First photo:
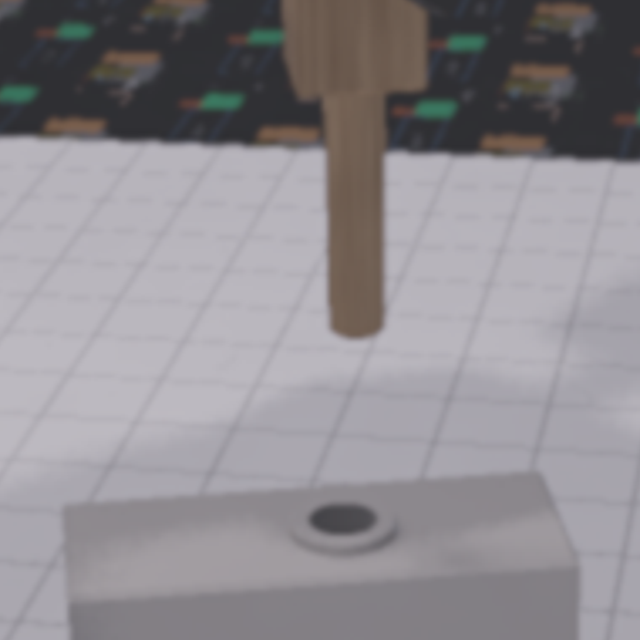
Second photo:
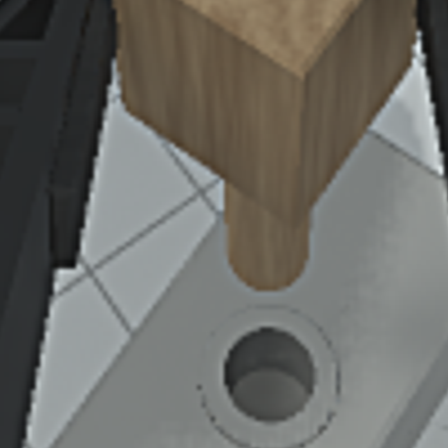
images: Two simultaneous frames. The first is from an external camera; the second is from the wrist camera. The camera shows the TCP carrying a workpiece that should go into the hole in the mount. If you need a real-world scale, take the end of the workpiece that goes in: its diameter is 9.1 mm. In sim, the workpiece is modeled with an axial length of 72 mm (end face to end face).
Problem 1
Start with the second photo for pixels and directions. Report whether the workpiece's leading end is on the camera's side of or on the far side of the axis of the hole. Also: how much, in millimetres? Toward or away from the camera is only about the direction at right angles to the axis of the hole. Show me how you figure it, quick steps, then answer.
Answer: The second photo: leading end at (267, 253), hole at (269, 374)
The first photo: leading end at (356, 330), hole at (342, 519)
Let g be the gap along the axis, d the offset away from the second photo's camera, and s the offset to the right in the second photo
s ≈ -0.3 mm
In the second photo it looks 12.4 mm out along the axis: 0.27 g + 0.96 d = 12.4
In the first photo it looks 29.5 mm out along the axis: 0.88 g + 0.31 d - 0.36 s = 29.5
Solving: g = 32.0 mm, d = 3.9 mm
So: far side, 3.9 mm
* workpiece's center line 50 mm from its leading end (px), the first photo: (353, 17)
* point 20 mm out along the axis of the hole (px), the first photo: (341, 407)
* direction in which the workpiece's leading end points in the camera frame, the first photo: [0.04, 0.87, 0.49]
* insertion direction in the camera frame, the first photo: [0.04, 0.87, 0.49]
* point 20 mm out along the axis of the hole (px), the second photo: (269, 322)
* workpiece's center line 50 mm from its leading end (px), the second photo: (268, 47)
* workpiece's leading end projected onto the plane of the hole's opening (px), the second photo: (267, 343)
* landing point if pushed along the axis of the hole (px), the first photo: (358, 511)
